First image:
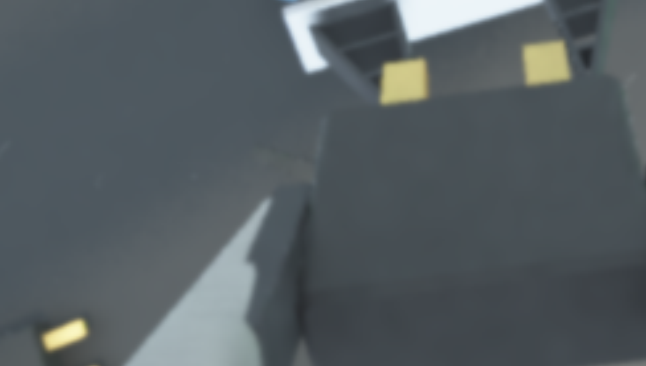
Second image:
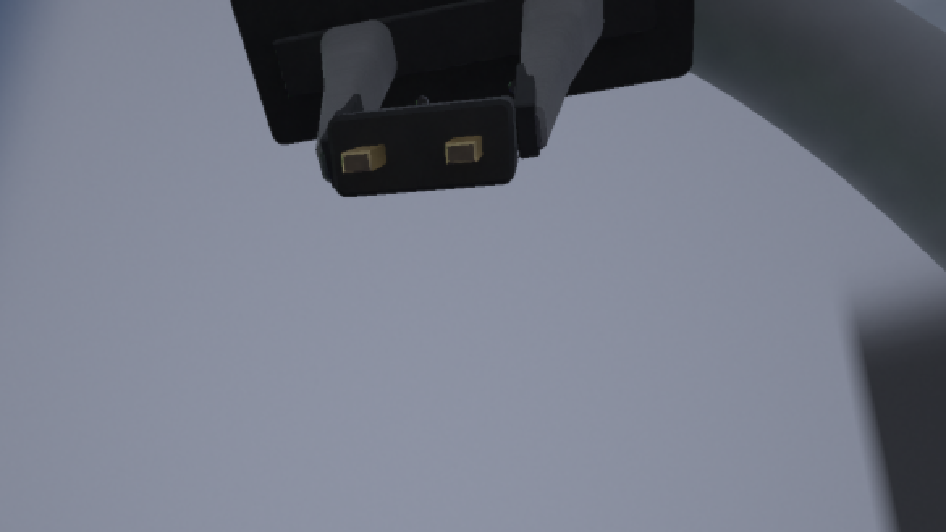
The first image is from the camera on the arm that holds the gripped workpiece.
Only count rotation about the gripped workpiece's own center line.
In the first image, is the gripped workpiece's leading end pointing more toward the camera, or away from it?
away
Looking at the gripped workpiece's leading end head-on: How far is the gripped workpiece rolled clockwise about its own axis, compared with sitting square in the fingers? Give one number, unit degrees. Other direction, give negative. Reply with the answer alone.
3.8
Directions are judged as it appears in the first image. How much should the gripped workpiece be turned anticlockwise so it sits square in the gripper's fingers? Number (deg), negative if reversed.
-3.8
